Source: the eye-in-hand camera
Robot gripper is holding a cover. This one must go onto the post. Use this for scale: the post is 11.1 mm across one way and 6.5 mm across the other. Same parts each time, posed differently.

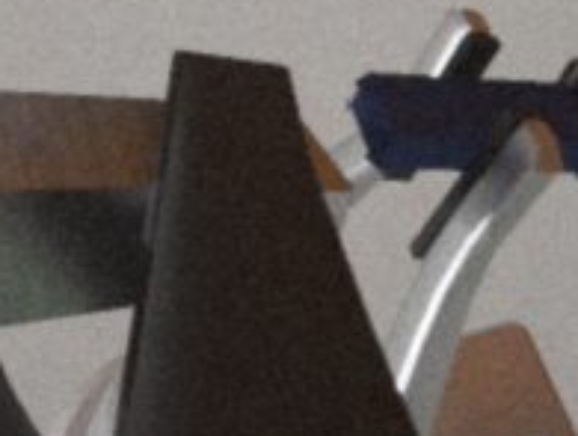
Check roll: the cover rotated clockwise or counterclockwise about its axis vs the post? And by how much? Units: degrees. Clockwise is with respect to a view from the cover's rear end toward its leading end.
Counterclockwise, 16.8 deg
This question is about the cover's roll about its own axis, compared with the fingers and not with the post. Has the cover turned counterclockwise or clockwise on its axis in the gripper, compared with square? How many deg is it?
Clockwise, 6.2 deg
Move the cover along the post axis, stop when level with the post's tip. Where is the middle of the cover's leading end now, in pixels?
(369, 188)

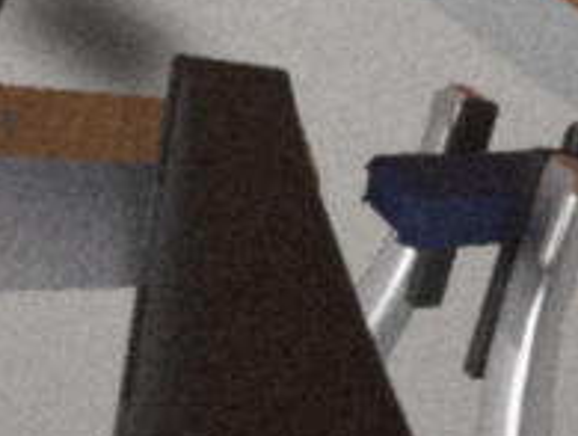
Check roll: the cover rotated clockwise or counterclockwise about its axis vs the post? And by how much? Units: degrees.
Clockwise, 0.7 deg
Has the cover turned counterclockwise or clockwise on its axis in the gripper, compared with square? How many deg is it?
Clockwise, 1.0 deg
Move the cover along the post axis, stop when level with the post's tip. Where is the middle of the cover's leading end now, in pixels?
(367, 187)
